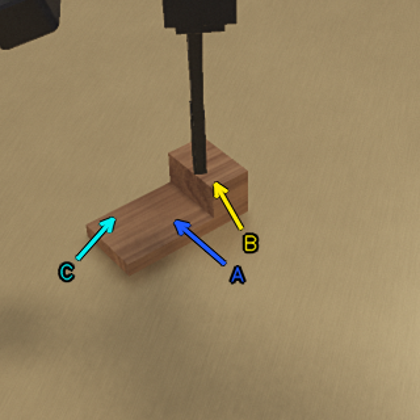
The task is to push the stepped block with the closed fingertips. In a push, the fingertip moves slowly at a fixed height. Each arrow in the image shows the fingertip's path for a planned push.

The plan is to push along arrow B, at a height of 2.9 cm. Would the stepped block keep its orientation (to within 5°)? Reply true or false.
false
